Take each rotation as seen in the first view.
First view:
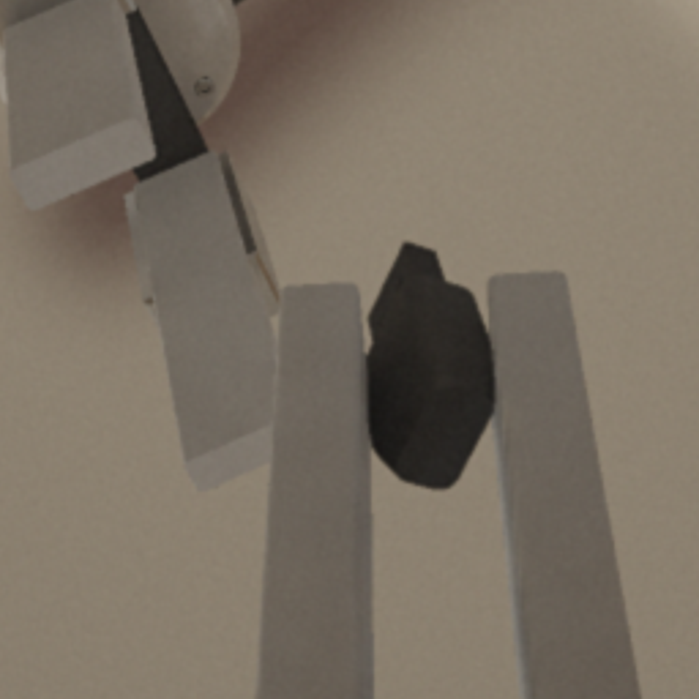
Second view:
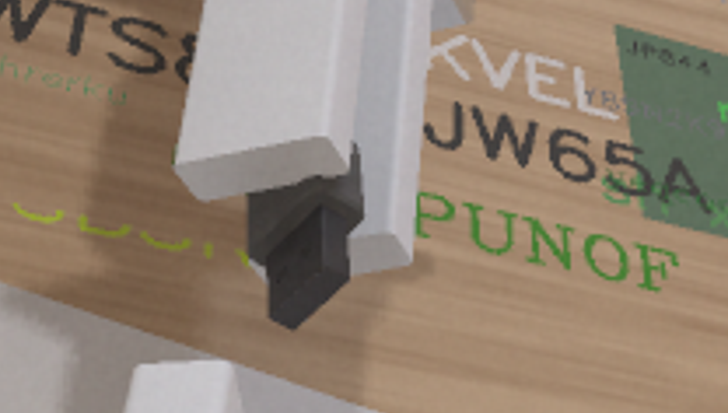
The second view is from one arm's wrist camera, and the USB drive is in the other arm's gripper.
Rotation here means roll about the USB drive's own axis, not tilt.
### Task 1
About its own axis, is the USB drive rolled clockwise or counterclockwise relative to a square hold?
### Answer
Clockwise
